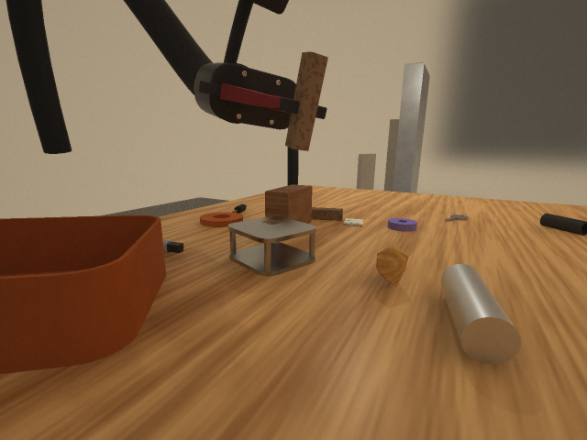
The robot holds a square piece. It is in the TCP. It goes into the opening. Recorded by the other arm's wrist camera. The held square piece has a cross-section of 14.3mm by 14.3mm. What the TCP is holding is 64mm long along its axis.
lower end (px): (296, 148)
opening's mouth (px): (273, 221)
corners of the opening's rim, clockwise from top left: (260, 221), (274, 219), (285, 222), (271, 224)
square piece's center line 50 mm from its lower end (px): (310, 76)
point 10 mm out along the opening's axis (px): (272, 210)
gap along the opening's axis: 63.5 mm
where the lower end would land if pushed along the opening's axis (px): (295, 228)
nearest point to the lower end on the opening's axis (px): (272, 147)
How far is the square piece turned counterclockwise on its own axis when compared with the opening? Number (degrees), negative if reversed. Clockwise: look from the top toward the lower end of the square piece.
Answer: -14
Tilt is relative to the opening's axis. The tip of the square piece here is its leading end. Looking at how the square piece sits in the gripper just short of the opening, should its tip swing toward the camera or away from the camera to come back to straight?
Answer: Its tip should swing 7° toward the camera.
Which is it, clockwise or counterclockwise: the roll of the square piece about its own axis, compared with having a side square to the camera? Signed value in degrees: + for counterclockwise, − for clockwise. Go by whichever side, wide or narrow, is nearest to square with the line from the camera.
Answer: +29
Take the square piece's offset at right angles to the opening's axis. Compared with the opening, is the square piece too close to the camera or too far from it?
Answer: Too close
